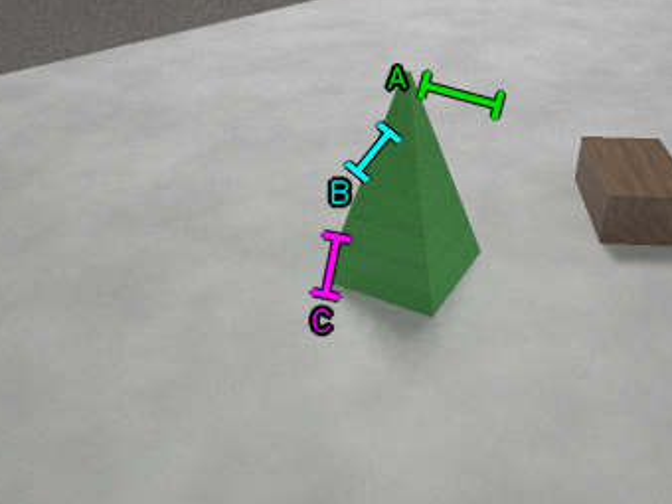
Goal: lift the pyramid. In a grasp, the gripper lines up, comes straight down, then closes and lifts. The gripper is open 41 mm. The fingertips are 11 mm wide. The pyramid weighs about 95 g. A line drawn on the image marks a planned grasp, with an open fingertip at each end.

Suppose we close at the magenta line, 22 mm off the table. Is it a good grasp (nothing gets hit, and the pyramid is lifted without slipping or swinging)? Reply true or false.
false
